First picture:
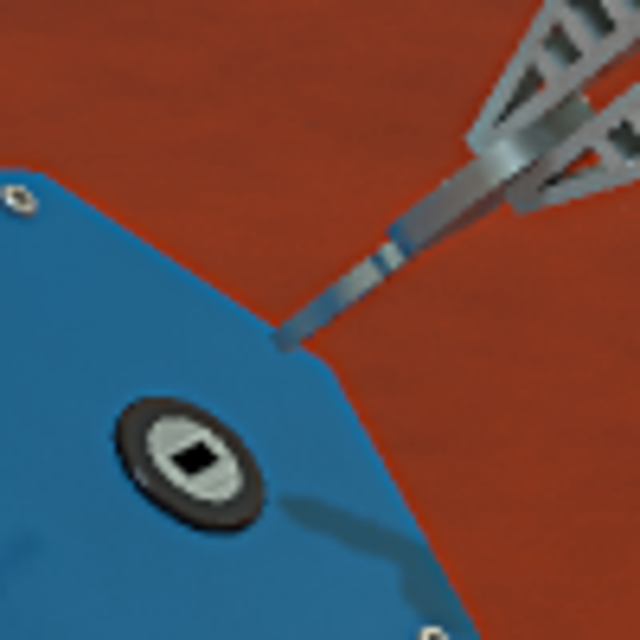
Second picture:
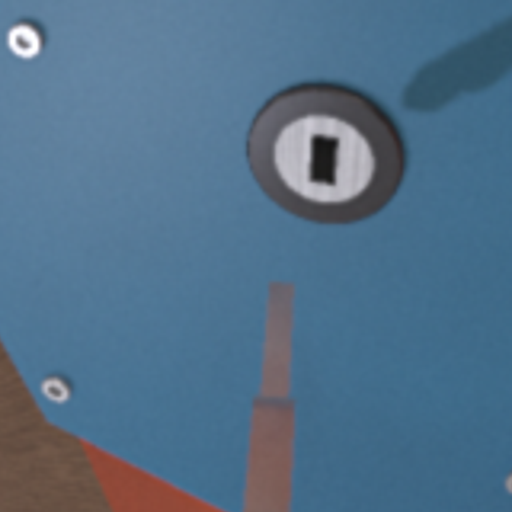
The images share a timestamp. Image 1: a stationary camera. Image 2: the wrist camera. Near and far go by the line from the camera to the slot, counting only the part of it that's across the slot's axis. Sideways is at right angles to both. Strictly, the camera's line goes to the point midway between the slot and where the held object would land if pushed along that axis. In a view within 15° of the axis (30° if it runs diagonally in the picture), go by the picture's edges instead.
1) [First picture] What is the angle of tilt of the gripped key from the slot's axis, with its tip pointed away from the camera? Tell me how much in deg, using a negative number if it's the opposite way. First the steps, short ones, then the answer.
If it were straight, the gripped key would be seen about 56° from end-on
It's seen about 54° from end-on
Its tail end leans 56 - 54 = 2° nearer to the camera, so its tip points further from the camera
Answer: 2
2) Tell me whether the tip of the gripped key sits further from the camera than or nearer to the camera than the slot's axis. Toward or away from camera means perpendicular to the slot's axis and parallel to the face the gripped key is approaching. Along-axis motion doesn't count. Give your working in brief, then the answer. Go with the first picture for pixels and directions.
The first picture: tip at [279, 343], slot at [194, 459]
The second picture: tip at [281, 289], slot at [323, 159]
Let g be the gap along the axis, d the offset away from the first picture's camera, and s the offset to the right in the first picture
s ≈ -0.9 mm
In the first picture it looks 16.3 mm out along the axis: 0.81 g + 0.58 d = 16.3
In the second picture it looks 15.1 mm out along the axis: 0.55 g - 0.75 d - 0.37 s = 15.1
Solving: g = 22.4 mm, d = -3.2 mm
Answer: nearer
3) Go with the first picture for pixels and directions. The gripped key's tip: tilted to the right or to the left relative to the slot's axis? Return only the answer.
left
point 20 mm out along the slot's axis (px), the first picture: [284, 349]
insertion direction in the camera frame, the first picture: [-0.48, 0.64, 0.60]
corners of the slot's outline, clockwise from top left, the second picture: [311, 132], [339, 137], [335, 186], [308, 181]
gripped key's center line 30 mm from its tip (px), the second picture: [268, 489]
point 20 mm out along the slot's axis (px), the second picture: [288, 252]
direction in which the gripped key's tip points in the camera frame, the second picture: [0.10, -0.65, 0.75]
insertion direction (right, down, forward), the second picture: [0.29, -0.62, 0.73]
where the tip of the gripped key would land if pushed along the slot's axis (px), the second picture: [321, 182]
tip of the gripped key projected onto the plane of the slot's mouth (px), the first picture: [178, 467]
